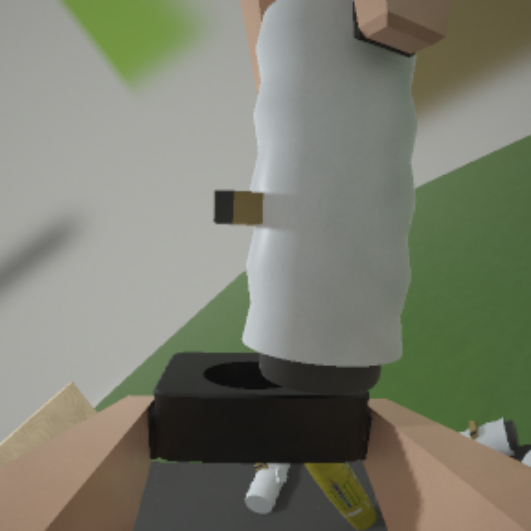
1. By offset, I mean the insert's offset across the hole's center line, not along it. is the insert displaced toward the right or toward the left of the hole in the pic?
toward the right

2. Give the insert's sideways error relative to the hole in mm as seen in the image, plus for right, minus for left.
+14.5 mm

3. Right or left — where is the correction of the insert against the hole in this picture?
Left

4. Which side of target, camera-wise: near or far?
Near.

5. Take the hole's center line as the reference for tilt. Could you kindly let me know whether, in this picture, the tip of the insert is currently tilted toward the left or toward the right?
The tip is tilted toward the left.
